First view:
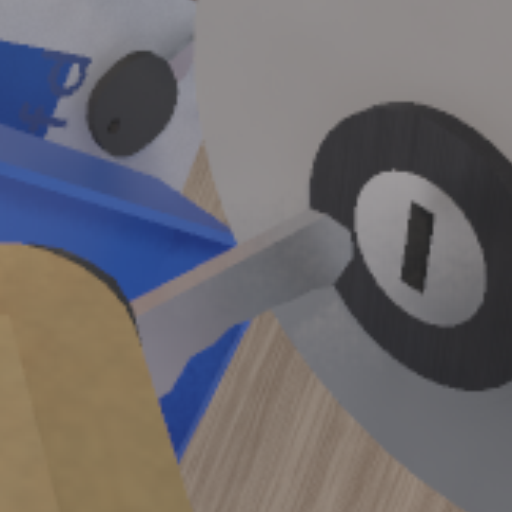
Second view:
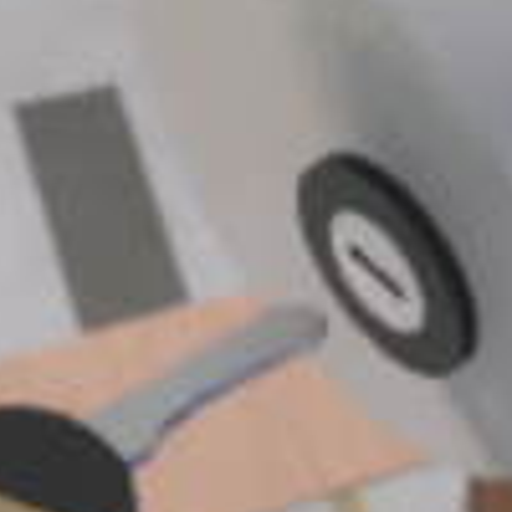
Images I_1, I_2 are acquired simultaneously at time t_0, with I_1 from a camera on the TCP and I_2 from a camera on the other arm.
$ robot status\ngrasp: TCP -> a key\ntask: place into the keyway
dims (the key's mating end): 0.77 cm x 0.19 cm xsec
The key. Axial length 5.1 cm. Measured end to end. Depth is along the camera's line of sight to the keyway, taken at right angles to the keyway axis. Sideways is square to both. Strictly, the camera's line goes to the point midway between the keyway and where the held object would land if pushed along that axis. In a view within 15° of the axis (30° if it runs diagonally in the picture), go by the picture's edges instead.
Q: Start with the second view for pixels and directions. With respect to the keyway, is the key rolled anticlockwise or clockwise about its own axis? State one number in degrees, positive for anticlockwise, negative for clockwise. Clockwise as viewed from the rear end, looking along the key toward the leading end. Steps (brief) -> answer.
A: Across its leading end, its midline runs from (312, 311) to (327, 322)
Matched to the keyway, that would run from (312, 309) to (327, 323)
So it's rolled about 11° anticlockwise
Final answer: 11

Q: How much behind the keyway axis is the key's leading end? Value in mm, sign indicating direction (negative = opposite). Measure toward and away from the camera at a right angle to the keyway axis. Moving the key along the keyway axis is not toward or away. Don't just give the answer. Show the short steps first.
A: The second view: leading end at (320, 316), keyway at (377, 272)
The first view: leading end at (342, 241), keyway at (417, 247)
Let g be the gap along the axis, d the offset away from the second view's camera, and s the offset downward in the second view
s ≈ 0.5 mm
In the second view it looks 7.1 mm out along the axis: 0.91 g + 0.41 d = 7.1
In the first view it looks -3.0 mm across the axis (down is positive): -0.98 d + 0.19 s = -3.0
Solving: g = 6.4 mm, d = 3.2 mm
Final answer: 3.2

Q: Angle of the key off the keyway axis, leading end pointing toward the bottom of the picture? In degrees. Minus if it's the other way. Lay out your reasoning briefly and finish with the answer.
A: Leading end at (320, 316)
30 mm back along its center line: (68, 469)
If it were straight, that would be at (70, 486)
The difference has a component of 15.6 px toward the top of the picture
At about 10.9 px/mm, that's 15.6 / 10.9 = 1.4 mm
Its rear end leans asin(1.4 / 30) = 3° that way, so its leading end points toward the bottom of the picture
Final answer: 3

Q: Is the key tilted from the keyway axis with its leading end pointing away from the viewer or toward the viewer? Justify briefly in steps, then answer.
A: If it were straight, the key would be seen about 67° from end-on
It's seen about 63° from end-on
Its rear end leans 67 - 63 = 4° toward the viewer, so its leading end points away from the viewer
Final answer: away
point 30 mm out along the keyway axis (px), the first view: (157, 368)
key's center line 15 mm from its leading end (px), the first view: (226, 305)
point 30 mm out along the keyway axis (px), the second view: (131, 438)
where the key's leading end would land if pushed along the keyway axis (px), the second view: (368, 283)
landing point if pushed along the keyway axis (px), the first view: (391, 219)
